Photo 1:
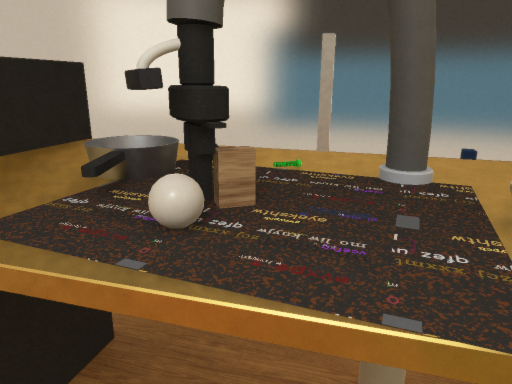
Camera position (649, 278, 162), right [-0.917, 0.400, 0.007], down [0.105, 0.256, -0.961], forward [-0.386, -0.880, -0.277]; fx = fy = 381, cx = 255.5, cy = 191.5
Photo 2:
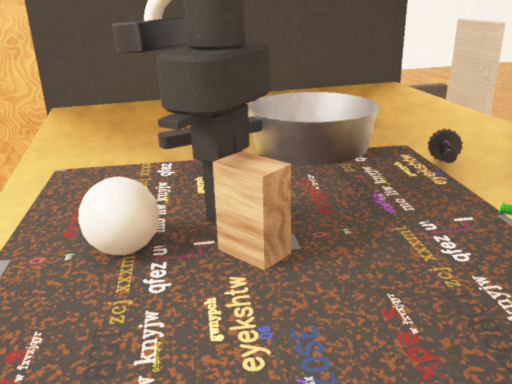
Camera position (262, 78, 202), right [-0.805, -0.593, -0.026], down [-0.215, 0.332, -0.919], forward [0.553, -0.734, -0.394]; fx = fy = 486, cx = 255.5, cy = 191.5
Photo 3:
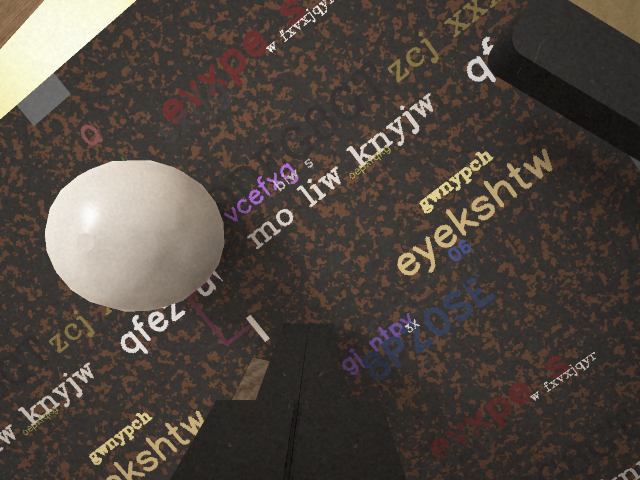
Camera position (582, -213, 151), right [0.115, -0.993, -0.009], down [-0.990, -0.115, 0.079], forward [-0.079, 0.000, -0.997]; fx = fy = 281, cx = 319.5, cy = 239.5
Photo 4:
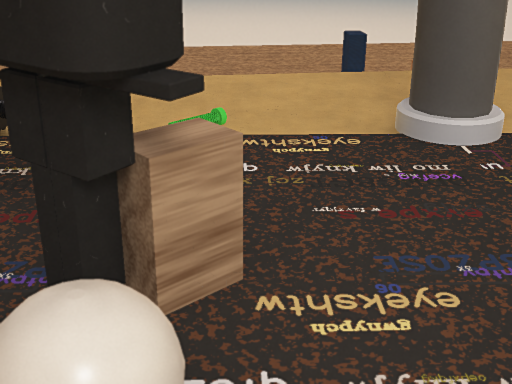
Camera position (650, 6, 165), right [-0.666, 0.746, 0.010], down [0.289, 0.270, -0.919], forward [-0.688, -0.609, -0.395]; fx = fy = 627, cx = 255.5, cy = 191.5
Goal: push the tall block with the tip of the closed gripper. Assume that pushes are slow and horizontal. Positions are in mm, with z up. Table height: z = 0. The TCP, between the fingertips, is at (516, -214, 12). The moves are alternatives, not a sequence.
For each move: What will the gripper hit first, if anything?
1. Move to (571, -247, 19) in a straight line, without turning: Nothing
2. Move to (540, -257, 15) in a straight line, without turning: Nothing
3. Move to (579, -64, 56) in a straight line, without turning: The ball
